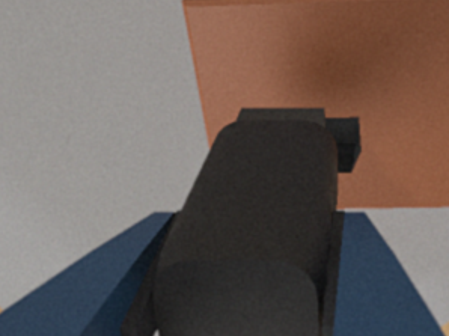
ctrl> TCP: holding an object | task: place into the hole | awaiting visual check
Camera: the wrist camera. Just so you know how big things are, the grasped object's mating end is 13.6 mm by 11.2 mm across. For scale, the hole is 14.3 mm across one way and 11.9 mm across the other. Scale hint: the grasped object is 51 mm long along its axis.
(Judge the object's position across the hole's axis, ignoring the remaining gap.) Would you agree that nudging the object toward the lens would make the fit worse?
Yes
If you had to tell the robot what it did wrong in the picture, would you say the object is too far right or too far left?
I'd say it's too far left.
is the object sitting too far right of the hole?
no
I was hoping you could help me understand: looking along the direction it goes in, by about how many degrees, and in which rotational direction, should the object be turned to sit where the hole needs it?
3° counterclockwise
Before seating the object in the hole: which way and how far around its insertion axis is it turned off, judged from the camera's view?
clockwise 3°
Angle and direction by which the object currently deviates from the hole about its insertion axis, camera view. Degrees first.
3° clockwise
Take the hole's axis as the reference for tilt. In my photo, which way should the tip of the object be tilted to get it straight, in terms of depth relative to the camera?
Toward the camera
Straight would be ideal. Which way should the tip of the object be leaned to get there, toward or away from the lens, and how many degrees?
Toward the lens, 6°
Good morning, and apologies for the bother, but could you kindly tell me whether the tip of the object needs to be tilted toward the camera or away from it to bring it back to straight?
Toward
